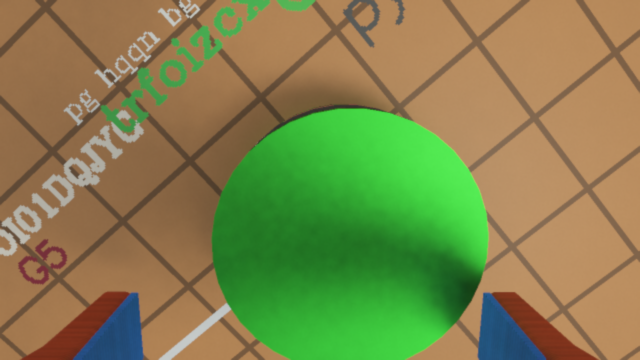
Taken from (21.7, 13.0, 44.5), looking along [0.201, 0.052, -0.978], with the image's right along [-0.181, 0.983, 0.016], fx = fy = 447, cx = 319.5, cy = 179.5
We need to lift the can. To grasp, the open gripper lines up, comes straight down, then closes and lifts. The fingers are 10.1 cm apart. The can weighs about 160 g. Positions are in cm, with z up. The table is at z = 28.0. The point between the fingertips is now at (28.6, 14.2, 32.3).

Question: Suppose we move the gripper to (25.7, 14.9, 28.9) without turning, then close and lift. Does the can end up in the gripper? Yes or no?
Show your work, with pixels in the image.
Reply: Open fingertips: (203, 205) and (483, 206)
Their height above the table: 0.9 cm
Way in: clear.
The fingers overlap it by 2.6 cm from their tips.
Width at the pads: 8.4 cm
Once gripped, the pads press on it head-on.
Weight: about 160 g
Center of mass: (346, 230), 0.6 cm horizontally from the middle of where it's gripped
The pads can hold that.
Answer: Yes
